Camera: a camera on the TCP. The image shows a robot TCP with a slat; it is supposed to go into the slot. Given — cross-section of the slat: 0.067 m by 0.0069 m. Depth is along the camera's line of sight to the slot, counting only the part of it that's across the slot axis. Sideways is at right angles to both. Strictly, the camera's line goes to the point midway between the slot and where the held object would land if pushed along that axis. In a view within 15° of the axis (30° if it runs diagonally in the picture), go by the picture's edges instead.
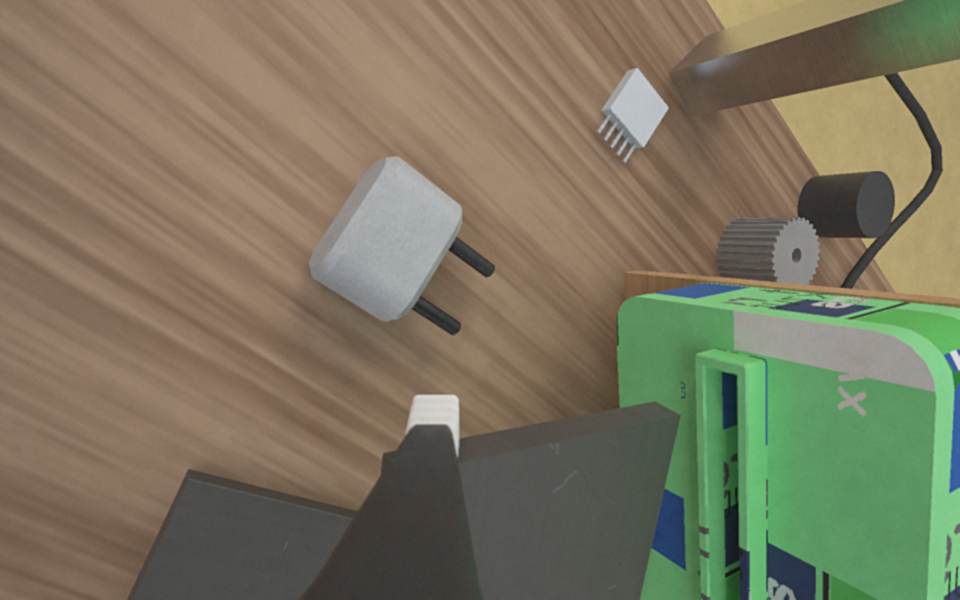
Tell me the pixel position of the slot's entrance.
(721, 513)
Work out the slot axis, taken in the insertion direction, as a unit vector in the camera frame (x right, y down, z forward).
[0.88, -0.15, 0.45]
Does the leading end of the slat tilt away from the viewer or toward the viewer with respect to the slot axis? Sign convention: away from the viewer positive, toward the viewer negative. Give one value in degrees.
8
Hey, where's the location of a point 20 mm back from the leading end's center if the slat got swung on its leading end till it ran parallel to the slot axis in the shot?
(566, 577)
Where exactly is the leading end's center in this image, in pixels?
(638, 544)
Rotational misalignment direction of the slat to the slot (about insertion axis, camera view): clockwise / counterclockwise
clockwise
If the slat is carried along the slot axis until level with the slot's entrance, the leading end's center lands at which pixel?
(704, 515)
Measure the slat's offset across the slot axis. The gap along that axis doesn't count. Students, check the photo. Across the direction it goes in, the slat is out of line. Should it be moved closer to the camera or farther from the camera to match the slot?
Closer
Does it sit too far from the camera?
Yes.
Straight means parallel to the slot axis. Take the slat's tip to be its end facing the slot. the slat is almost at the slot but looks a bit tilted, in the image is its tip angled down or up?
its tip is angled down.
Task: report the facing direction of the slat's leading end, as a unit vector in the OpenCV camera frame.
[0.84, -0.04, 0.54]
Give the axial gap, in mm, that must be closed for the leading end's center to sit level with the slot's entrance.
20.9 mm
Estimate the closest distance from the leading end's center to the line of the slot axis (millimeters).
5.7
